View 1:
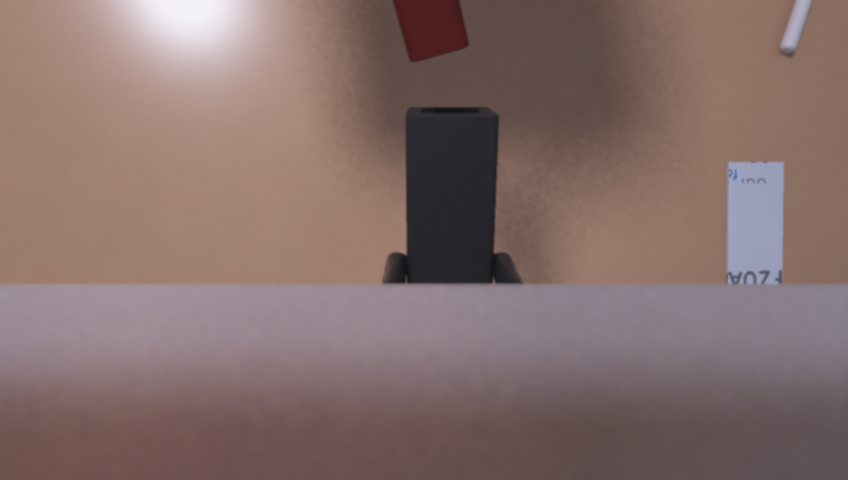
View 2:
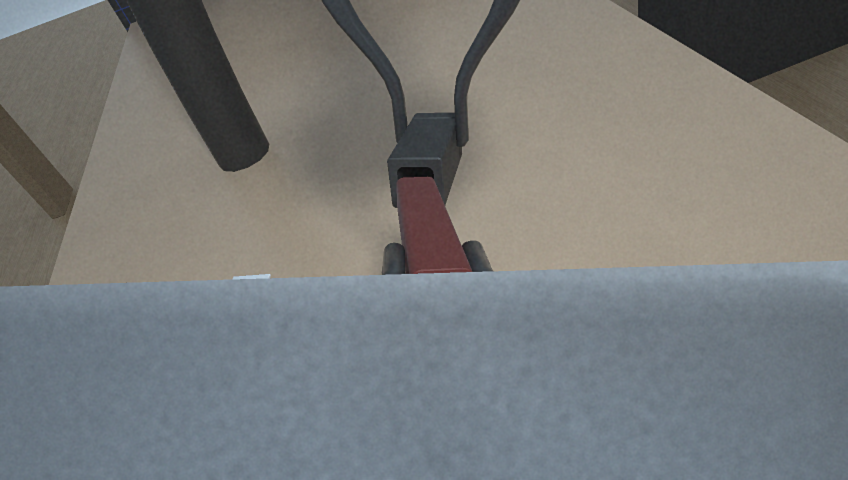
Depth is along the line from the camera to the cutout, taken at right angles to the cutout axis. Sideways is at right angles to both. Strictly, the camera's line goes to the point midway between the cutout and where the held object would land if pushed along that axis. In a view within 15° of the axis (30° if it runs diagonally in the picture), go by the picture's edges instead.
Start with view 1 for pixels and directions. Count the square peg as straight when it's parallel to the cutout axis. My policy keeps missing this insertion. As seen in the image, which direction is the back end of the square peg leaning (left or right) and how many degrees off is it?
Left, 15 degrees
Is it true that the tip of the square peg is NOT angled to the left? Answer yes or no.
yes
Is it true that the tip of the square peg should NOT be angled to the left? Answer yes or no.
no
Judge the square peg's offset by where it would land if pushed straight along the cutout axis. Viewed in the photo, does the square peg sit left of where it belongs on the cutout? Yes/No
Yes
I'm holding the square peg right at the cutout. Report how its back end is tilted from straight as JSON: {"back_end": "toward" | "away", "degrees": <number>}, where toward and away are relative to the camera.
{"back_end": "toward", "degrees": 12}
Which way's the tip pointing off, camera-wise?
Away from the camera.
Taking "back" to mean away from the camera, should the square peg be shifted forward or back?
back
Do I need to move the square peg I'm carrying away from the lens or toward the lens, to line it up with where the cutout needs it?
I need to move it away from the lens.
